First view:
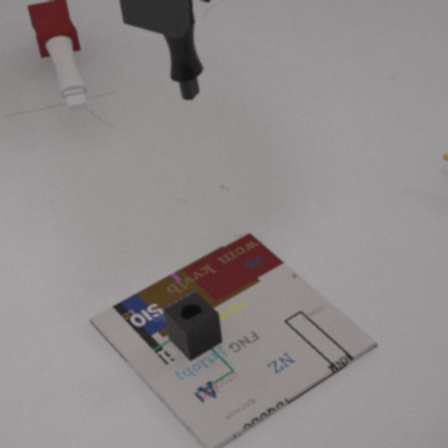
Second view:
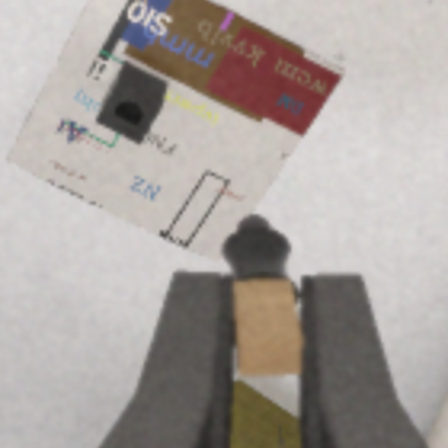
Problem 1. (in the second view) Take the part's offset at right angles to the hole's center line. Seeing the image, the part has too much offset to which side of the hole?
The right
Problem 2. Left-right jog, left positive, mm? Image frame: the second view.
23.6 mm
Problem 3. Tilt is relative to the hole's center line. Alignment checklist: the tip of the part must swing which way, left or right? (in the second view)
right
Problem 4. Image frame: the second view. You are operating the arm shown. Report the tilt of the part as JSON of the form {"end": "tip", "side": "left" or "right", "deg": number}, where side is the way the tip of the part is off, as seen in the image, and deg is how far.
{"end": "tip", "side": "left", "deg": 1.7}
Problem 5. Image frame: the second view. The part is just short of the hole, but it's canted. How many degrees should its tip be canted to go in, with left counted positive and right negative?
-1.7°
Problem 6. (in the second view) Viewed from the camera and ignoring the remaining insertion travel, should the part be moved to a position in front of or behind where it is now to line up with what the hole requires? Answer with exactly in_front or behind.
behind
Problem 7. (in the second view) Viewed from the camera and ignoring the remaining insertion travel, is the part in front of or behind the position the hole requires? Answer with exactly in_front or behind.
in_front
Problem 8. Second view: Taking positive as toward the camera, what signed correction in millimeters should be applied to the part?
-10.2 mm
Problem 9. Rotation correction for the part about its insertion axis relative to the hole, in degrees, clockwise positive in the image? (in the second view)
+28.9
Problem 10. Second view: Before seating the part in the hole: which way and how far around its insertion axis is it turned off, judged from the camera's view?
counterclockwise 28.9°
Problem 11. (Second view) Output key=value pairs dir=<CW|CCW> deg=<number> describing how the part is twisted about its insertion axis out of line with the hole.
dir=CCW deg=28.9
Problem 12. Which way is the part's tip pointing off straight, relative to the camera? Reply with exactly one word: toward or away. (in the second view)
away
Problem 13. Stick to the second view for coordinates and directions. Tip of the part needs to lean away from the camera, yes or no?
No
